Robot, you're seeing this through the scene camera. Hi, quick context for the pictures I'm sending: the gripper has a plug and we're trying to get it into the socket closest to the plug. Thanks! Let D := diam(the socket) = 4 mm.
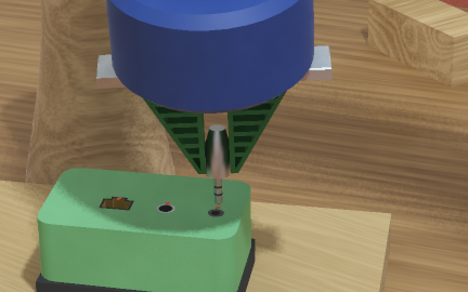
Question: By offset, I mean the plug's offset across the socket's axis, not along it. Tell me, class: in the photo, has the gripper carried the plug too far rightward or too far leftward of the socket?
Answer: It has carried it too far rightward.
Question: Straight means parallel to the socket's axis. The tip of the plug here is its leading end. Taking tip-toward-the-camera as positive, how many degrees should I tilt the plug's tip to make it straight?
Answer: -2 degrees
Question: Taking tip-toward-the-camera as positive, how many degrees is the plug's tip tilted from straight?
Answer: 2 degrees
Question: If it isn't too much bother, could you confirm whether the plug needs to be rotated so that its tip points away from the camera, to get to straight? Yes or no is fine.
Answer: Yes
